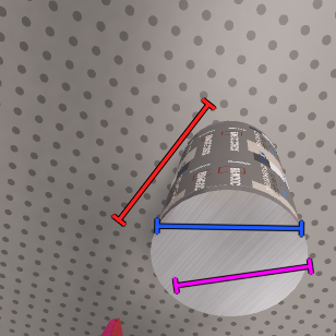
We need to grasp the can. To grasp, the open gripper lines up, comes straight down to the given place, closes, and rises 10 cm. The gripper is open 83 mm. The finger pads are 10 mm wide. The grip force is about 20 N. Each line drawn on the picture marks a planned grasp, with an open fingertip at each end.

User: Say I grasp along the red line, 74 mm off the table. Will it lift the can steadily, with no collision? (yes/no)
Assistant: no
